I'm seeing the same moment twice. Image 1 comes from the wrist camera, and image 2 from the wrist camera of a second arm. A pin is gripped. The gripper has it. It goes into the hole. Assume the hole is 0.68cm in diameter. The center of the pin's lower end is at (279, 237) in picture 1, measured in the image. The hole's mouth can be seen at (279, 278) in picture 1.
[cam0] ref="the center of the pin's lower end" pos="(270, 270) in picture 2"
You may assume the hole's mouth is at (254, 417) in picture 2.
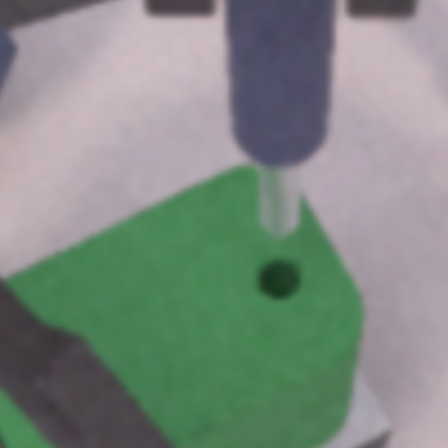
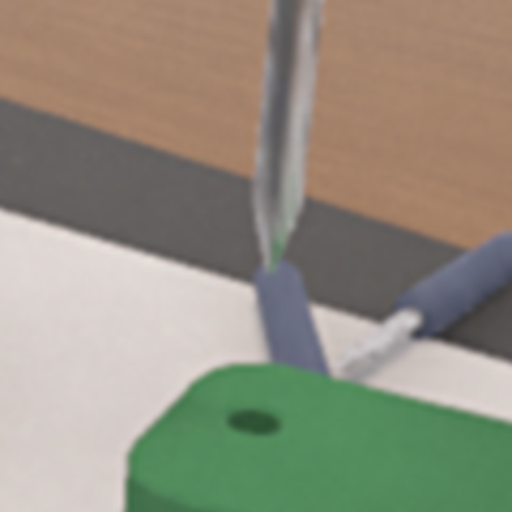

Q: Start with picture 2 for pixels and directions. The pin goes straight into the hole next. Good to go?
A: Yes. It's lined up and straight, so push it straight in.
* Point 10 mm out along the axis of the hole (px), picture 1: (279, 257)
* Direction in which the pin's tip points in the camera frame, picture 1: [0.01, 0.43, 0.90]
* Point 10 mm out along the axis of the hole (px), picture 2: (262, 341)
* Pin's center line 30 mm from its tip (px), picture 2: (295, 16)
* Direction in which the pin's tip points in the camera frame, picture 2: [-0.07, 0.95, 0.31]
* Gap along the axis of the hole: 19 mm
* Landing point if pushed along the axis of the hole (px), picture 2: (256, 417)
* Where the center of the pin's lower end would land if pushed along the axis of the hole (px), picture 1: (278, 279)
